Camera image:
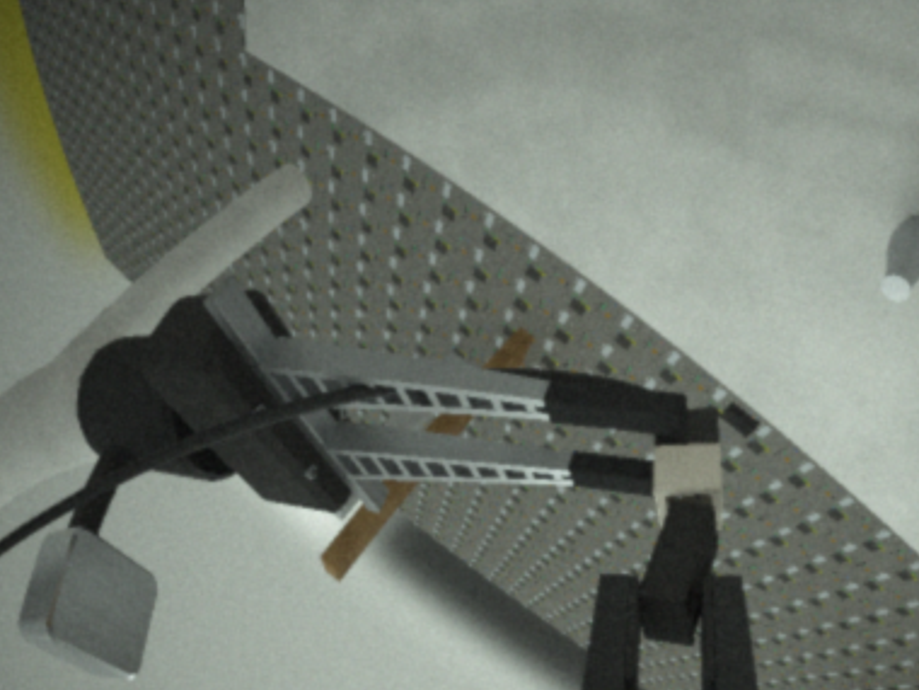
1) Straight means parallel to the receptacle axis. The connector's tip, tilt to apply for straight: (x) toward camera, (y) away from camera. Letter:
x
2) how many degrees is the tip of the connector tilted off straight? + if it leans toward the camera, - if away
-12.8°
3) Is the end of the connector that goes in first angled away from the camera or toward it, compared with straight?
away
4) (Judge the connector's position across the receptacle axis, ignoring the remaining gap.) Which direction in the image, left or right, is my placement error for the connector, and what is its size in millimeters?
Right, 1.3 mm
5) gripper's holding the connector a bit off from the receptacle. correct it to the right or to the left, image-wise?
to the left
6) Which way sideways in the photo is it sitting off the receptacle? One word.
right
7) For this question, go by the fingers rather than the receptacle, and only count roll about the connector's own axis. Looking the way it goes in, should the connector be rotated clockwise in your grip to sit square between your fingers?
Yes
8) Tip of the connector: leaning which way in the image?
Right
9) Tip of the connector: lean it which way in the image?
Left
